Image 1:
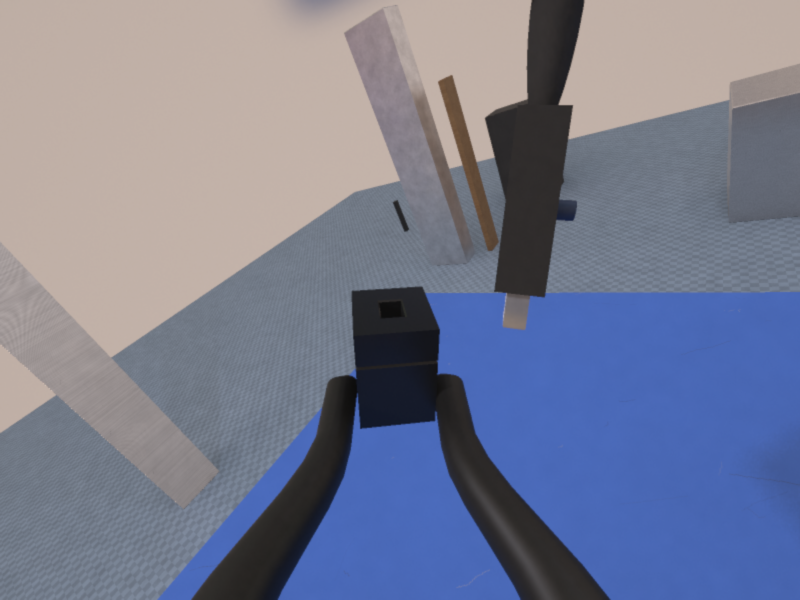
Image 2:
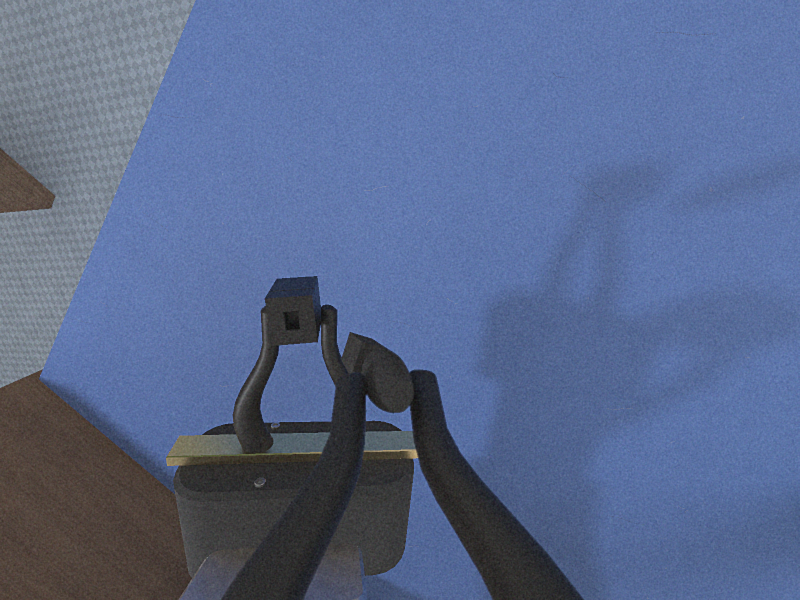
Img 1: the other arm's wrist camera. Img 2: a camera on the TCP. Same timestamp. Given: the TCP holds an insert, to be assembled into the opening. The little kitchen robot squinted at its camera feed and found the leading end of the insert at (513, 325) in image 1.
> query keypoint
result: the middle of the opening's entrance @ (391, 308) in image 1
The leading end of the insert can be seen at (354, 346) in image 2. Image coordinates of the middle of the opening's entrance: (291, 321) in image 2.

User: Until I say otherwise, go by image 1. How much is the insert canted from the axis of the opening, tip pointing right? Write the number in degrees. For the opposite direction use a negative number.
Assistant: -2

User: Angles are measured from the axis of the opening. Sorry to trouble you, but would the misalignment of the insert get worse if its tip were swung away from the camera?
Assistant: No

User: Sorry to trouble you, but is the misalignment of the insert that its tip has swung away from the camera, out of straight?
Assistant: No

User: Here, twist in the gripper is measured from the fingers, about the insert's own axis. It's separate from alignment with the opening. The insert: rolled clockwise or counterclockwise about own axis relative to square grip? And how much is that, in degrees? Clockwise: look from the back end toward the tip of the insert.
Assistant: 20° clockwise

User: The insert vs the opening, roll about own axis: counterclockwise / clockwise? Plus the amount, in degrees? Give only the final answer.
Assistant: 23° clockwise

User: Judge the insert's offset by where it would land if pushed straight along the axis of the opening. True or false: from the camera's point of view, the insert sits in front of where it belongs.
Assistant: True

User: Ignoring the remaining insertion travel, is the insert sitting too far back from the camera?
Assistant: No.
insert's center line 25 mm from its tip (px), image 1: (530, 201)
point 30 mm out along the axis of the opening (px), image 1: (389, 173)
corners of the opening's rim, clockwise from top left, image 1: (378, 301), (400, 299), (405, 316), (381, 317)
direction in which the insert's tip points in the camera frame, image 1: [-0.09, 0.98, 0.15]
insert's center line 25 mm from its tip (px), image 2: (363, 355)
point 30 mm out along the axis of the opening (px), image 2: (278, 357)
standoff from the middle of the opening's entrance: 1.3 mm
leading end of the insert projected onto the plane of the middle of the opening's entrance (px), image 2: (354, 345)
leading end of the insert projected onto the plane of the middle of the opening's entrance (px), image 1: (512, 330)
